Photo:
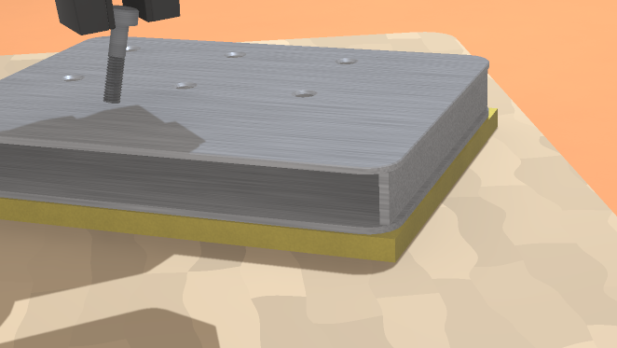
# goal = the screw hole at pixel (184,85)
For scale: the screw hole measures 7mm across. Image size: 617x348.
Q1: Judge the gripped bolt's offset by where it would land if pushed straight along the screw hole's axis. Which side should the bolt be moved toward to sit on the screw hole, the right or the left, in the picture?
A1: right
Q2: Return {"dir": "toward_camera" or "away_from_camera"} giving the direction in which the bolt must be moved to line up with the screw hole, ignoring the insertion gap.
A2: {"dir": "away_from_camera"}
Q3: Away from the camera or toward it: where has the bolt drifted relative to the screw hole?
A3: Toward it
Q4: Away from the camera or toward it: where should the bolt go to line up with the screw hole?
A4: Away from it
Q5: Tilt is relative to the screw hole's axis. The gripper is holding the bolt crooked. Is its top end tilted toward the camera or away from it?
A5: away
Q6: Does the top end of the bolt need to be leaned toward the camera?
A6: Yes
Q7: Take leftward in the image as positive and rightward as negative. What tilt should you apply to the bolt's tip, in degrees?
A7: -10.8°
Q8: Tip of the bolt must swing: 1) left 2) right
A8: 2
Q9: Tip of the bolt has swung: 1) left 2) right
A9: 1
